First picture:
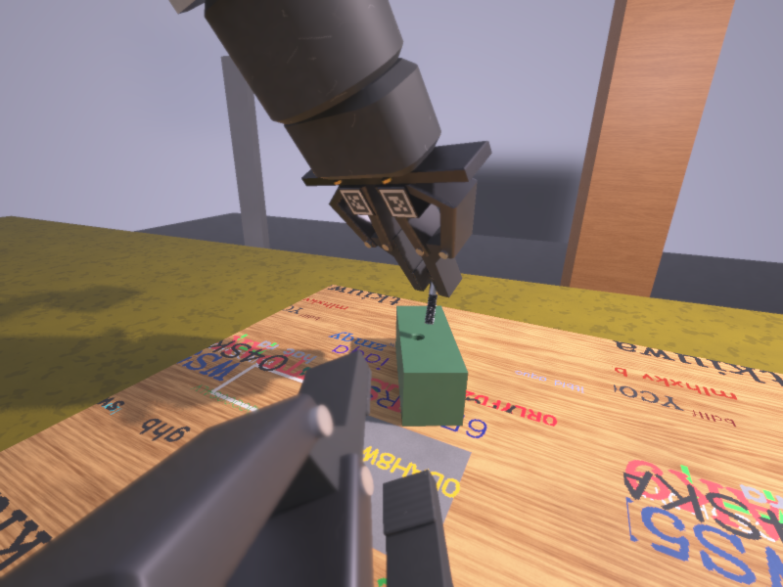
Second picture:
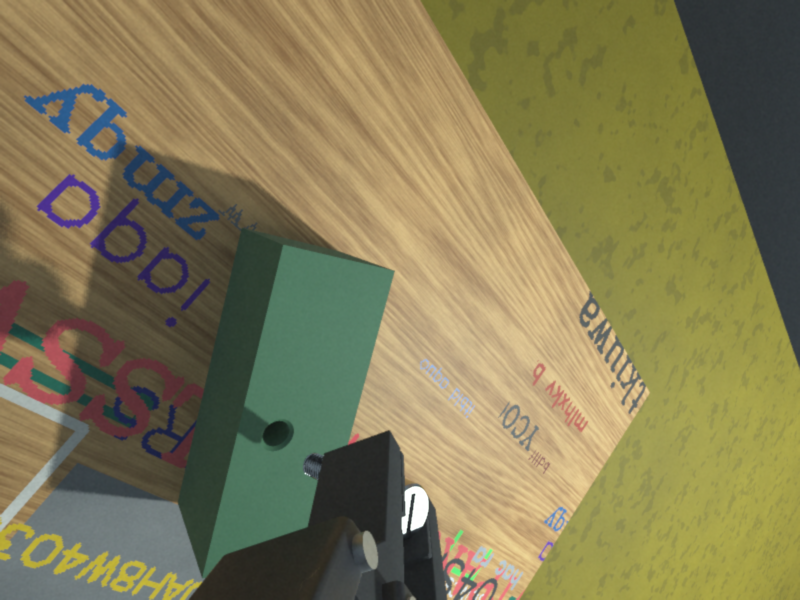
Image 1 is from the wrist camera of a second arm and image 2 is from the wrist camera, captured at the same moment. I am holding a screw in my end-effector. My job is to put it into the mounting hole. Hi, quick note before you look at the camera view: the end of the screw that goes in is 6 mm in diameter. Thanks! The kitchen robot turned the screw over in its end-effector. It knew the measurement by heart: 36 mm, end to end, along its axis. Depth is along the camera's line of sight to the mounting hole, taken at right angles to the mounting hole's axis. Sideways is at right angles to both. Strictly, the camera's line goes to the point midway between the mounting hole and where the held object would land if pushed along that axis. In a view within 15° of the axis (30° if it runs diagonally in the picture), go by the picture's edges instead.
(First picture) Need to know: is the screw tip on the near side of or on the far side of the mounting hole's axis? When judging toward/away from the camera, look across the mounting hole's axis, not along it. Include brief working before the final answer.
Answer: The first picture: tip at (428, 323), mounting hole at (417, 336)
The second picture: tip at (312, 463), mounting hole at (277, 435)
Let g be the gap along the axis, d the offset away from the first picture's camera, and s the offset to the right in the first picture
s ≈ 6.6 mm
In the first picture it looks 8.4 mm out along the axis: 0.89 g + 0.46 d - 0.01 s = 8.4
In the second picture it looks 11.3 mm out along the axis: 0.58 g - 0.5 d + 0.65 s = 11.3
Solving: g = 10.5 mm, d = -1.9 mm
So: Near side

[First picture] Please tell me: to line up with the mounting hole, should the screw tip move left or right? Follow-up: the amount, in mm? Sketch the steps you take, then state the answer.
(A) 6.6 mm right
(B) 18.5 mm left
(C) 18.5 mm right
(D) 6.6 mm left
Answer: Tip at (428, 323), mounting hole at (417, 336)
Gap along the axis ≈ 10.5 mm
Pushed straight in, it lands at (428, 338)
Its miss has a component of 10.7 px right
Scale that way ≈ 1.61 px/mm
Offset = 10.7 / 1.61 = 6.6 mm
So: D

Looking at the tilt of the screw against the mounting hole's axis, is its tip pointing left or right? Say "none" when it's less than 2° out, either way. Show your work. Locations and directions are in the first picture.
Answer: Tip at (428, 323)
20 mm back along its center line: (433, 291)
If it were straight, that would be at (430, 292)
The difference has a component of 3.0 px right
At about 1.68 px/mm, that's 3.0 / 1.68 = 1.8 mm
Its back end leans asin(1.8 / 20) = 5° that way, so its tip points left
So: Left

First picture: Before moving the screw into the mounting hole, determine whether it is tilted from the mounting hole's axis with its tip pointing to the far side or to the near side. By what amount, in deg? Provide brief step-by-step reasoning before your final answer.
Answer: Tip at (428, 323)
20 mm back along its center line: (433, 291)
If it were straight, that would be at (430, 292)
The difference has a component of 2.9 px to the far side
At about 0.59 px/mm, that's 2.9 / 0.59 = 4.9 mm
Its back end leans asin(4.9 / 20) = 14° that way, so its tip points to the near side
So: Near side, 14°

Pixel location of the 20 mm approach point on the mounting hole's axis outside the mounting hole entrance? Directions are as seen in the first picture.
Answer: (418, 307)

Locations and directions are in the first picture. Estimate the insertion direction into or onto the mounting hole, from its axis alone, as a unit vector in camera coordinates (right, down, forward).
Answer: [-0.02, 0.93, 0.36]

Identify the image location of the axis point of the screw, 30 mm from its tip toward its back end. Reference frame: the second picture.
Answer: (389, 502)

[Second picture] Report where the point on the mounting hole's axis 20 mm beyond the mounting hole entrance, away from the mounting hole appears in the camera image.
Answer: (307, 474)

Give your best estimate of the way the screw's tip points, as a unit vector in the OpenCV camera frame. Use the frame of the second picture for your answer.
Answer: [-0.69, -0.03, 0.73]

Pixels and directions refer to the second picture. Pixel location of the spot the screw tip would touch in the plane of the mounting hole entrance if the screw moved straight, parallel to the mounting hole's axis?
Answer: (296, 444)

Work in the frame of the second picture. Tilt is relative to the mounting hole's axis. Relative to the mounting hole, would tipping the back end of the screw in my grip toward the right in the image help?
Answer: No

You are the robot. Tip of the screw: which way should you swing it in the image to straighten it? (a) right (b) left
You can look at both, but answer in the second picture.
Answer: a
